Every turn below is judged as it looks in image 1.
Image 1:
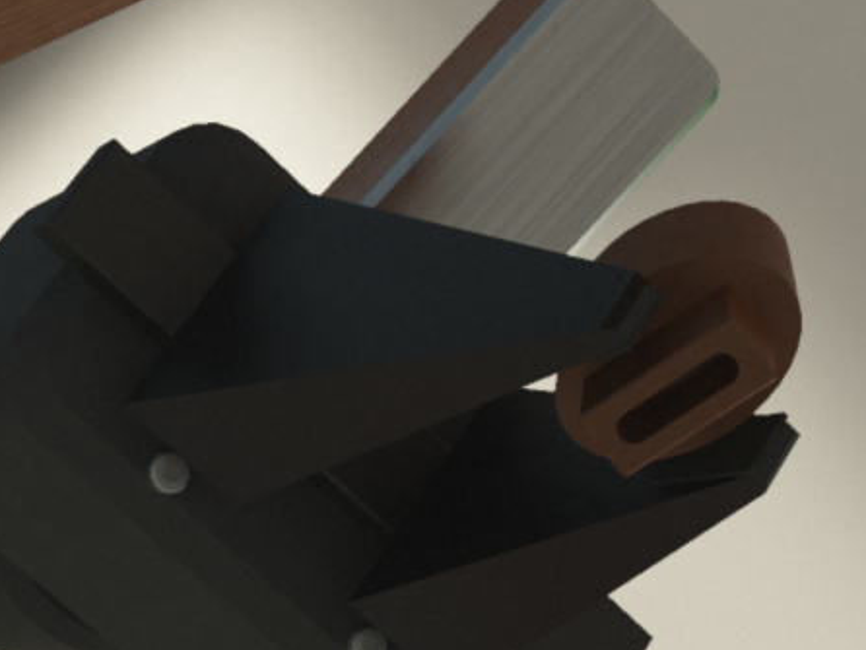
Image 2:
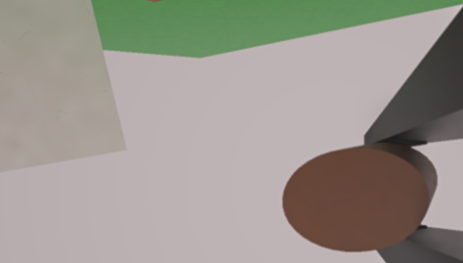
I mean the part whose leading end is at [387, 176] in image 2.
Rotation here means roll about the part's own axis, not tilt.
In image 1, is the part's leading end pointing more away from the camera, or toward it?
toward

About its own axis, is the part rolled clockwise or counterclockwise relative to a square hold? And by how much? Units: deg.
clockwise, 6°

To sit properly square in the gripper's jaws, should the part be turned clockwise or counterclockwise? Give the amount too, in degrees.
counterclockwise, 6°
